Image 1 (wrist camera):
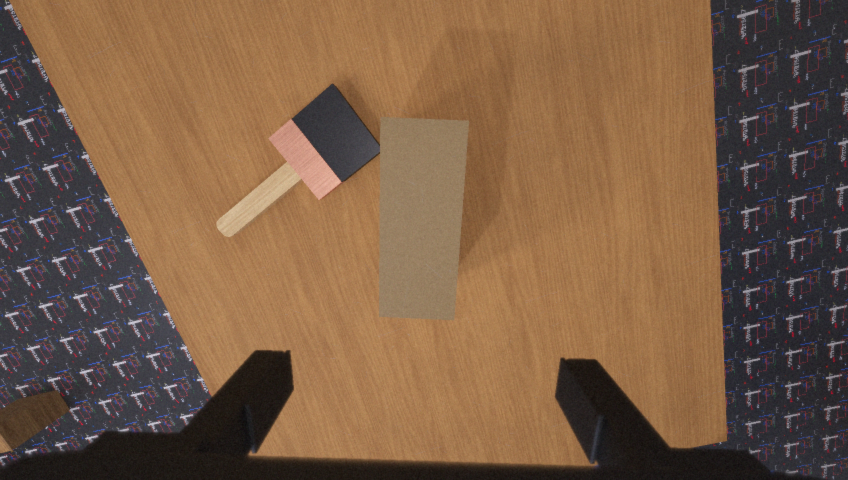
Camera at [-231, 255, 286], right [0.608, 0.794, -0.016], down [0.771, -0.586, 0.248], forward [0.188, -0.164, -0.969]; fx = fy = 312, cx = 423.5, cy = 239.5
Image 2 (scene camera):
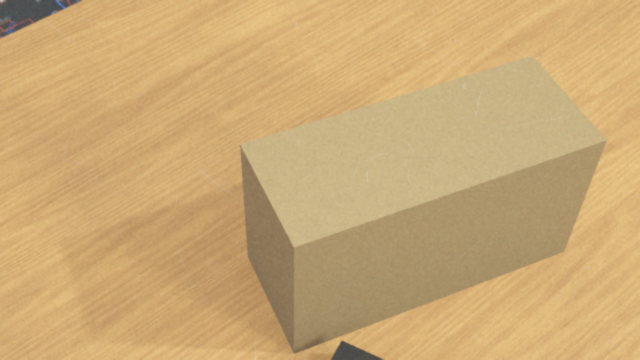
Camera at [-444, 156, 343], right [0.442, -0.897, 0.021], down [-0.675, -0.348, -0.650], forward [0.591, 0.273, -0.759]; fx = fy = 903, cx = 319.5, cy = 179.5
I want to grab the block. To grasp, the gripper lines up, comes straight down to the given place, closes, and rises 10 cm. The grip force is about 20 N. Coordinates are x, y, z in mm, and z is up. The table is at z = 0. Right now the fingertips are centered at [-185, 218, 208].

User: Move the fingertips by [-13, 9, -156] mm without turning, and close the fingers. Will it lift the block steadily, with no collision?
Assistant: Yes.

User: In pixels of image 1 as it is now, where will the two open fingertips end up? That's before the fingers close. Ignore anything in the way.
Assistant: [376, 218] and [476, 220]

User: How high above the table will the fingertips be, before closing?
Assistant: 53 mm
